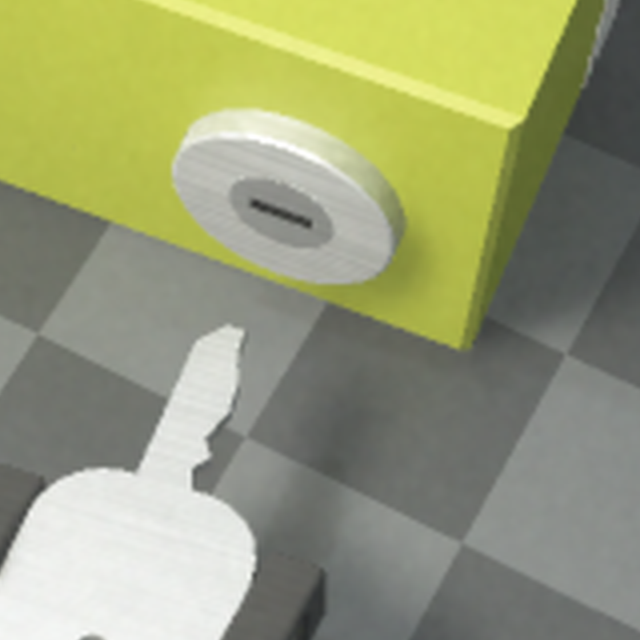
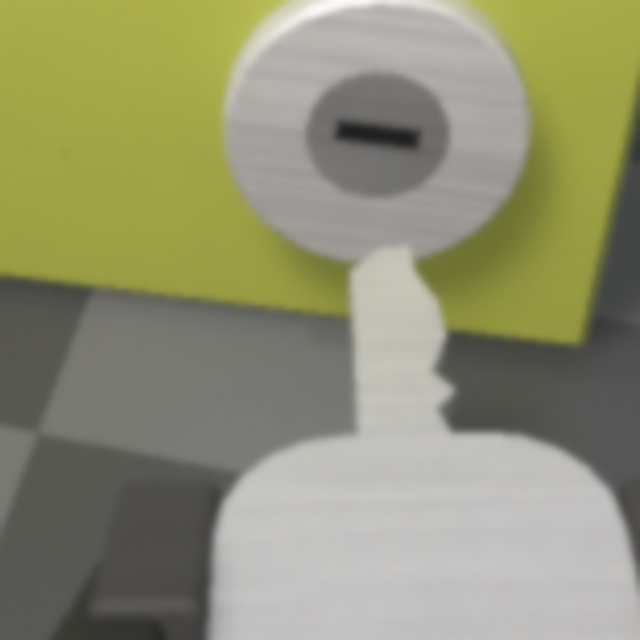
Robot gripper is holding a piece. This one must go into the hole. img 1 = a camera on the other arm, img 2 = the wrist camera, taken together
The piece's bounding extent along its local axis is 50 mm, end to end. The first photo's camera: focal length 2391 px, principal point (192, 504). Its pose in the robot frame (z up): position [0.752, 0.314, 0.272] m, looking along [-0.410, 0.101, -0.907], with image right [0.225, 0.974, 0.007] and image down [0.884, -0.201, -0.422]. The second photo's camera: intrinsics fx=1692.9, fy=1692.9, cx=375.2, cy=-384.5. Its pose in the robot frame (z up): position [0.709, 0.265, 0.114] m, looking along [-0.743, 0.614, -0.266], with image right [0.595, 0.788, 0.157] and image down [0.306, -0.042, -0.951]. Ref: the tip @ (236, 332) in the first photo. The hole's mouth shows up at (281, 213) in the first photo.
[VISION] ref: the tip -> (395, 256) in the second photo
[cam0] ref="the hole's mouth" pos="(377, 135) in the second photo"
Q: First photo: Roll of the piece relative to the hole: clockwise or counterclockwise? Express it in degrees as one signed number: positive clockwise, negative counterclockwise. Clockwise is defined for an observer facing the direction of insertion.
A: -9
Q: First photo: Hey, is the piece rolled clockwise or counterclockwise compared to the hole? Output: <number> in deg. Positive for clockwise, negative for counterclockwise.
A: -9
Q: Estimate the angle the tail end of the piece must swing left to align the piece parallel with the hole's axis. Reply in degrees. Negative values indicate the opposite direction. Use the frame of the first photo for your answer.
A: 1
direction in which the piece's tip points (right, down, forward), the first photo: [0.37, -0.84, 0.40]
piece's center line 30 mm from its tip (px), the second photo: (419, 538)
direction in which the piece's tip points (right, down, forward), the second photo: [-0.04, -0.28, 0.96]
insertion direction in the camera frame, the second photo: [-0.02, -0.27, 0.96]
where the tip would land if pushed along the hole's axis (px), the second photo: (389, 141)
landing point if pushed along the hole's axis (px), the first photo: (290, 219)
